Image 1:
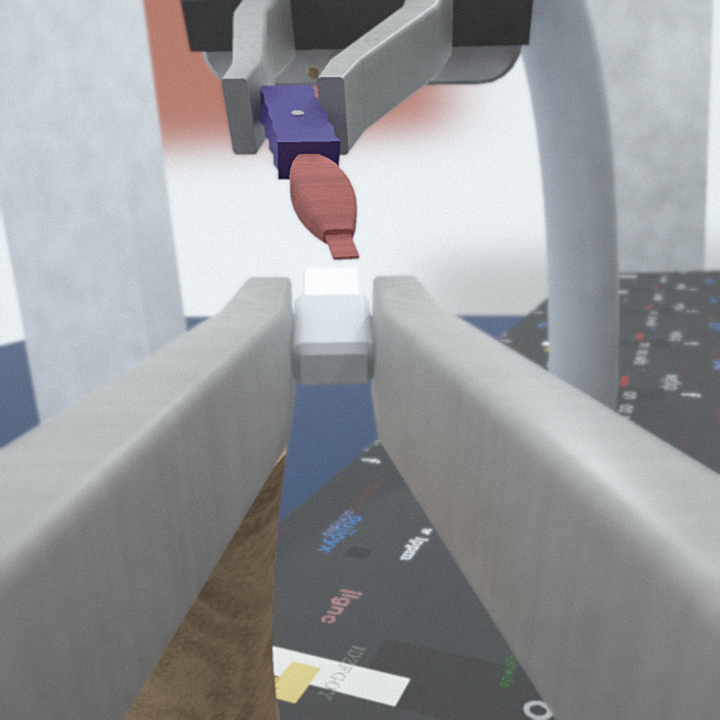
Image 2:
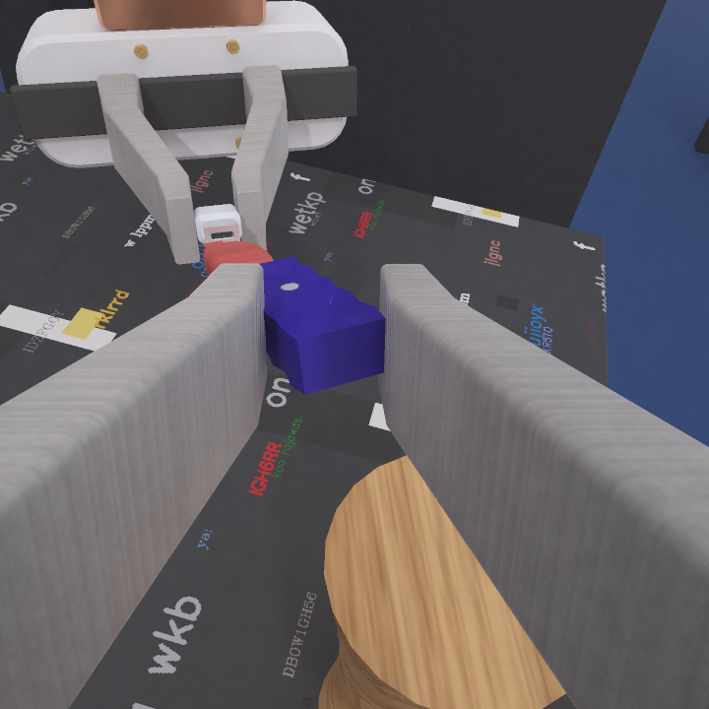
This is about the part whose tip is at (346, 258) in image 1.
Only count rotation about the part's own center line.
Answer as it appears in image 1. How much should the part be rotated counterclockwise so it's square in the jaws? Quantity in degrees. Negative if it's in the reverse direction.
+7.4
